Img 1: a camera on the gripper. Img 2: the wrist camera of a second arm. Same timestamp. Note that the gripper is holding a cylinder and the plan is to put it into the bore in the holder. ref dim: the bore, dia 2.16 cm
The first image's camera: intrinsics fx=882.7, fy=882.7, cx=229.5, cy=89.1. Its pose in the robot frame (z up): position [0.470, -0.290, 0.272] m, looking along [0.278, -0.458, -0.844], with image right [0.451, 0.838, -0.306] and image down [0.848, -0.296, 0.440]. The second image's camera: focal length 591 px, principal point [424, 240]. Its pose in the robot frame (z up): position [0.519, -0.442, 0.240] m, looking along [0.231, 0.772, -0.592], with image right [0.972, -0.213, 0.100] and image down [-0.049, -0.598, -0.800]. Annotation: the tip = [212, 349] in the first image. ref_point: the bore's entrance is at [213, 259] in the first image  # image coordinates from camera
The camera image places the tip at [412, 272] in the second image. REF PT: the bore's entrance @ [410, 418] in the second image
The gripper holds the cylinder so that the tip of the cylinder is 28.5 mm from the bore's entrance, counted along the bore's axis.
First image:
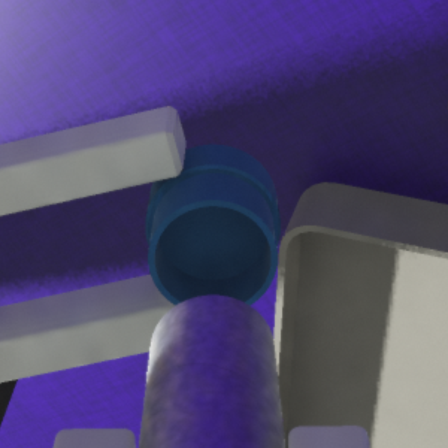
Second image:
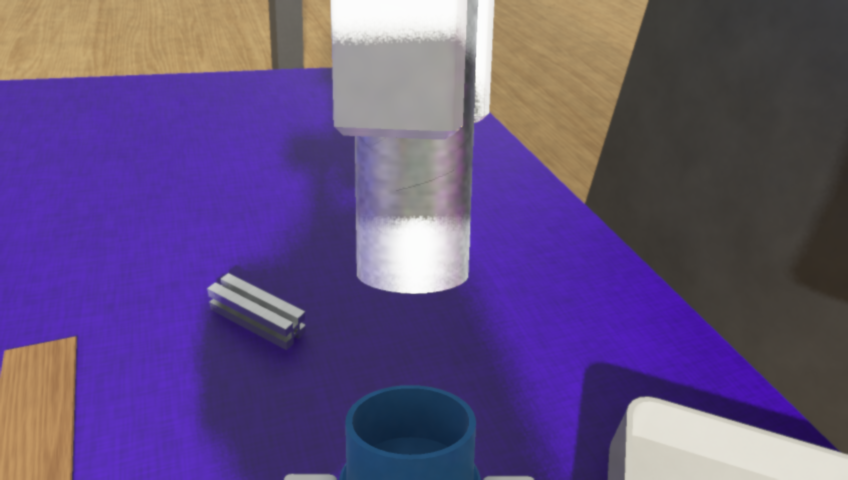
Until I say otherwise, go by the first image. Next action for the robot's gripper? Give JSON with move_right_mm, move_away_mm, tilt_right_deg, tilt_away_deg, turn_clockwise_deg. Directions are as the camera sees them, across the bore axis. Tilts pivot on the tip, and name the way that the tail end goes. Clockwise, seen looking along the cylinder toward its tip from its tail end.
{"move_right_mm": 0.0, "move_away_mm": 0.0, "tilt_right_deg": 0, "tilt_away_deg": 0, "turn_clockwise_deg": 0}
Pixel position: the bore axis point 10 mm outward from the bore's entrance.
[212, 287]
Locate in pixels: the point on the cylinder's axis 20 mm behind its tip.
[212, 437]
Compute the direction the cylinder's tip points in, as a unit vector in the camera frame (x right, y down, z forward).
[-0.02, -0.30, 0.95]
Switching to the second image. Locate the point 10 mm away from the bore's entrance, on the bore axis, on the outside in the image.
[411, 369]
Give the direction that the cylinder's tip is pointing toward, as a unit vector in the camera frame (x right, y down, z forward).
[-0.02, 0.96, 0.27]
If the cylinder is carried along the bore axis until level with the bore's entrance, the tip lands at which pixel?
[410, 418]
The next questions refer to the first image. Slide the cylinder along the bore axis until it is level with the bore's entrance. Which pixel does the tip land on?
[213, 259]
